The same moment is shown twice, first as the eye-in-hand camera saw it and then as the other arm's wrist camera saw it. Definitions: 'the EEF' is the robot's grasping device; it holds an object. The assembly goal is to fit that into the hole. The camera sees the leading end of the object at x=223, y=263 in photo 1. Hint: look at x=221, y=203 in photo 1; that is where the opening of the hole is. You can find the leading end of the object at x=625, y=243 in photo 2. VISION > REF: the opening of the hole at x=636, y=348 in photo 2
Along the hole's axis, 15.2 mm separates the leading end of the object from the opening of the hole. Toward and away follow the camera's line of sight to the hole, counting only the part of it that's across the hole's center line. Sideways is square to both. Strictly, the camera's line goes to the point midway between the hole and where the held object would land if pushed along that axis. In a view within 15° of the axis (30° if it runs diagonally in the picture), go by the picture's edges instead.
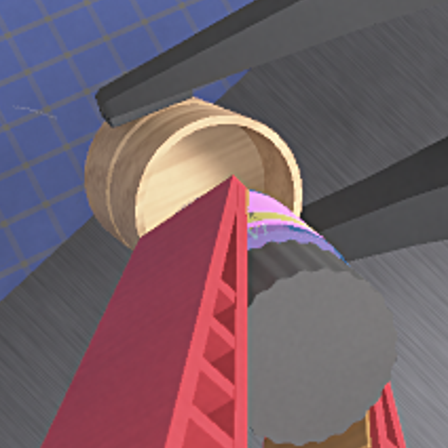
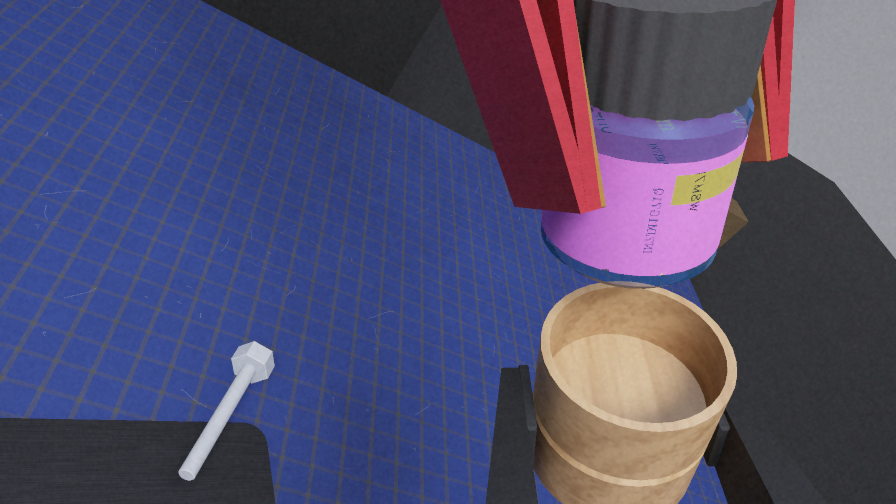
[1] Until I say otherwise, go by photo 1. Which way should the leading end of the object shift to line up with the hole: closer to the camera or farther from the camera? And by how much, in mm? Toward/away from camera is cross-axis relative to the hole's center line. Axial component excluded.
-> Farther, 2.0 mm
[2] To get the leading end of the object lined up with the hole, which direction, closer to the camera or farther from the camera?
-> Farther
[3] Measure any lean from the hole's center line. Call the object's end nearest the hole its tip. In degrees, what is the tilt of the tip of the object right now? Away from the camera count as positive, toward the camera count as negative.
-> +3°
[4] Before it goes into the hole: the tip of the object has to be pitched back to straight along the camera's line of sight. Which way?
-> Toward the lens
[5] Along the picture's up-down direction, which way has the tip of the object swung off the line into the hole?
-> Upward
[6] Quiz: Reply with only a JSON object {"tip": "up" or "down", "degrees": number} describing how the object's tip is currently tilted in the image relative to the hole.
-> {"tip": "up", "degrees": 6}
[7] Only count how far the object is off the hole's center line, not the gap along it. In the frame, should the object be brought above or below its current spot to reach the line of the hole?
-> Above
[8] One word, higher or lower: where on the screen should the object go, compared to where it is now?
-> higher
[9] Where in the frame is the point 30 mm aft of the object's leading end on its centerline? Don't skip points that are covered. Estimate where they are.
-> x=291, y=335
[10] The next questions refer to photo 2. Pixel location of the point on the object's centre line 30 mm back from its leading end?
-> x=657, y=46
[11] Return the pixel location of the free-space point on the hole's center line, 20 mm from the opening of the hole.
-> x=664, y=254
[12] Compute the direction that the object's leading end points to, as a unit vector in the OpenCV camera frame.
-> [0.02, 0.81, 0.59]
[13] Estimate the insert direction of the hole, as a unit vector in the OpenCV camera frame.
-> [0.00, 0.74, 0.67]
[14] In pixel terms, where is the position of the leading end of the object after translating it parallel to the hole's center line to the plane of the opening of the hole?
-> x=608, y=313
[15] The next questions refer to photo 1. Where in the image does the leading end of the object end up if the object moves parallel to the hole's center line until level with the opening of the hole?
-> x=187, y=239
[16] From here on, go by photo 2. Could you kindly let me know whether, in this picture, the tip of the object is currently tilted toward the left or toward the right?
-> The tip is tilted toward the right.
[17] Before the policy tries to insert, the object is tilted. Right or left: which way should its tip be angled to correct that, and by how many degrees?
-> Left, 3 degrees
